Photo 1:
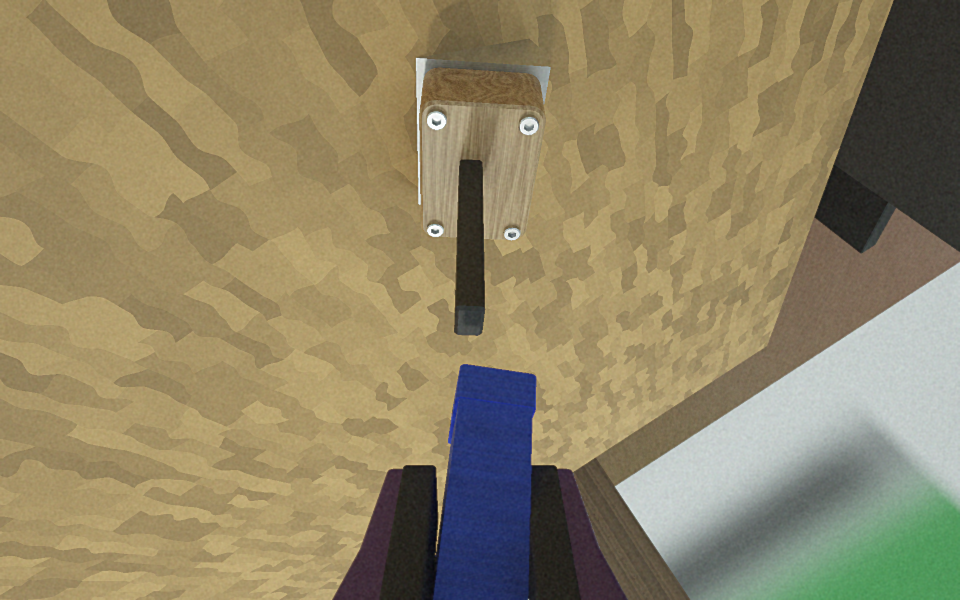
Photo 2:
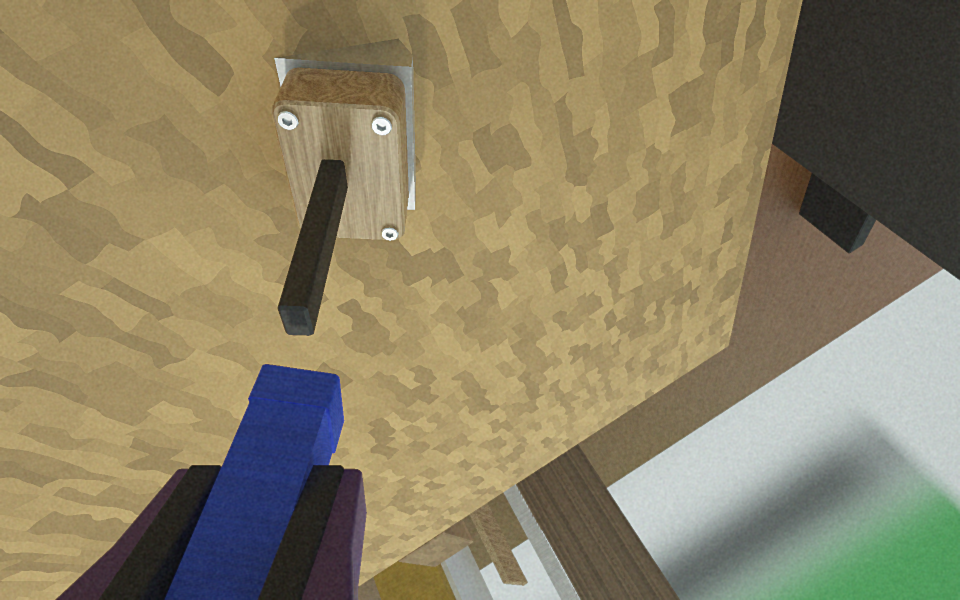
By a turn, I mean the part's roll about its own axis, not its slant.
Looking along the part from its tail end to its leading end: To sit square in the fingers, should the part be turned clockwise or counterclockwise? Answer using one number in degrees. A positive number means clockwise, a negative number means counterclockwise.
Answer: -7

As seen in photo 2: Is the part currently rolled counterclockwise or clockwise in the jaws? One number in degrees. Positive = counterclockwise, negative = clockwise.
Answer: -7

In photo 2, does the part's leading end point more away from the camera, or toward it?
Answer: away
